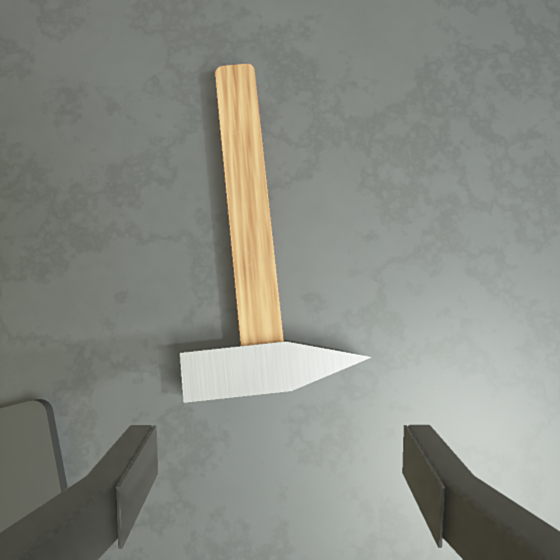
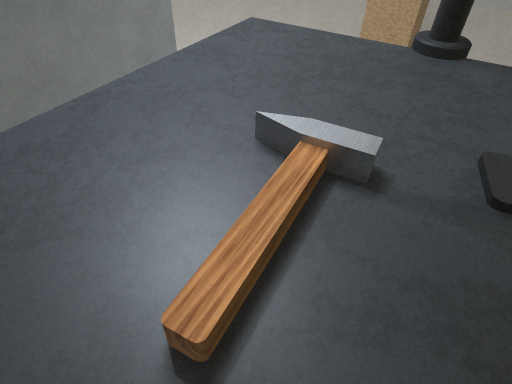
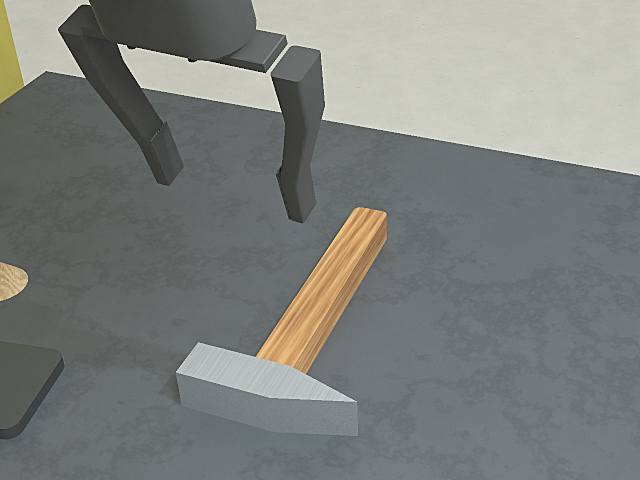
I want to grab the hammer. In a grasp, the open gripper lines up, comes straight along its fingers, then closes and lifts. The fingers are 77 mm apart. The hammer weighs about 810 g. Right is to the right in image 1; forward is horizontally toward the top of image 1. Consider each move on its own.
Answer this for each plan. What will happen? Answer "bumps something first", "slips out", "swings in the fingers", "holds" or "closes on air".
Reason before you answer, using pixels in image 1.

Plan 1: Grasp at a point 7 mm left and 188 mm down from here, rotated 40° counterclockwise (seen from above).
Open fingertips: [227, 427] and [311, 355]
Their height above the table: 0 mm
Way in: a finger hits the hammer at [337, 371].
Answer: bumps something first

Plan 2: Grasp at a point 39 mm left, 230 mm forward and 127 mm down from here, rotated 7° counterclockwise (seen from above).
Open fingertips: [159, 41] and [279, 27]
Their height above the table: 61 mm
Way in: clear.
Between the pads: nothing. They close 139 mm to the side of it.
Answer: closes on air
